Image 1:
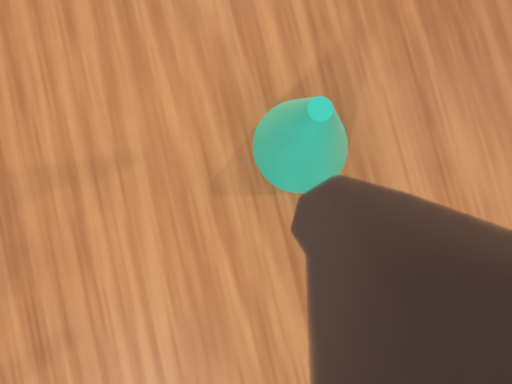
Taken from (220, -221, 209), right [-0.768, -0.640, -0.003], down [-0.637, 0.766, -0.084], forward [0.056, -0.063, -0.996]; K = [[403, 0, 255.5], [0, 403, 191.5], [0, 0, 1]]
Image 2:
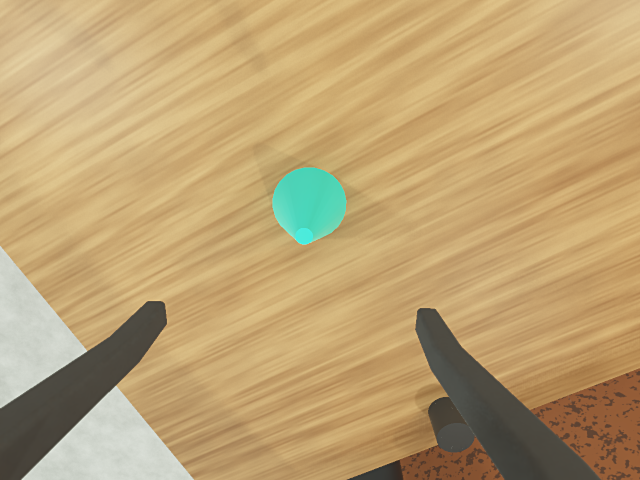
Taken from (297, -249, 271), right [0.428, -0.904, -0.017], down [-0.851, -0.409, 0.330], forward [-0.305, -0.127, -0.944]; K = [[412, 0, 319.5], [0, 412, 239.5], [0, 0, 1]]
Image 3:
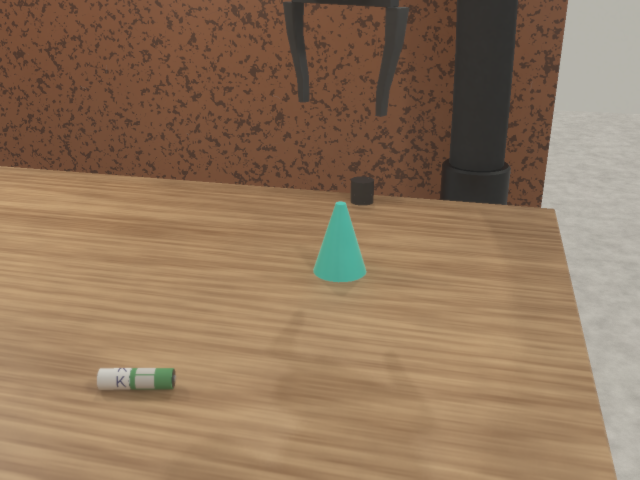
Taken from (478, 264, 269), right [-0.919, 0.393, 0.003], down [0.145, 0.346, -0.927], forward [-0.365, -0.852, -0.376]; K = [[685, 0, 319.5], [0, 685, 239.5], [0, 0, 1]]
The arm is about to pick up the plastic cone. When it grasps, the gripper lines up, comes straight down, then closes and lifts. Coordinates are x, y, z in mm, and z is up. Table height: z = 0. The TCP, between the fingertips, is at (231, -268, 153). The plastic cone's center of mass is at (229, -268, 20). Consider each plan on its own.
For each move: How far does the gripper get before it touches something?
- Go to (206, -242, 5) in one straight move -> About 123 mm
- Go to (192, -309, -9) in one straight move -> About 163 mm
